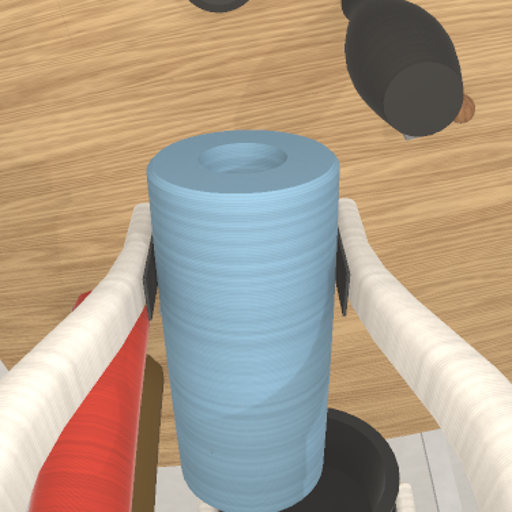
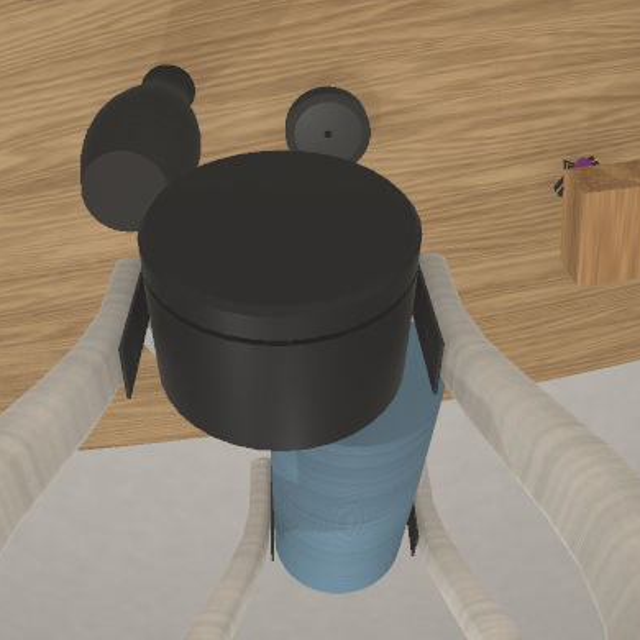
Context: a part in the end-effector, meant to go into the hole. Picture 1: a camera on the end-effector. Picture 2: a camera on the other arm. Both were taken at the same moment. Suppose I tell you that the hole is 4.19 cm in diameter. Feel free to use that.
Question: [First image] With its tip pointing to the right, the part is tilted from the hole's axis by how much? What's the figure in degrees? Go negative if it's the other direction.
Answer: 1
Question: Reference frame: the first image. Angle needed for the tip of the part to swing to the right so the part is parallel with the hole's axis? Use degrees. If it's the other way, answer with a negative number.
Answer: -1
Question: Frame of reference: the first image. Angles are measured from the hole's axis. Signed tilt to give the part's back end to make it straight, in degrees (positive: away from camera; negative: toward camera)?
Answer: -7°
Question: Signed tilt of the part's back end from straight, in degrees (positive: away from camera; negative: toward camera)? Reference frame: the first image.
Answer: +7°
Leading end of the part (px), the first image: [252, 460]
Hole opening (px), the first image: [309, 473]
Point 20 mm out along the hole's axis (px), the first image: [314, 430]
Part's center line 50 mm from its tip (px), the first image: [247, 309]
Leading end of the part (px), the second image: [356, 370]
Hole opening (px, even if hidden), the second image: [281, 353]
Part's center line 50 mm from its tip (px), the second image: [344, 483]
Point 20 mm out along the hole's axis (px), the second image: [282, 417]
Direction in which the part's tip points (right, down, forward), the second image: [-0.04, -0.75, -0.66]
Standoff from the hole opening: 6 mm
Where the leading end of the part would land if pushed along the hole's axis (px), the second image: [358, 349]
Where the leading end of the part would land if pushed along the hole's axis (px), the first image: [252, 472]
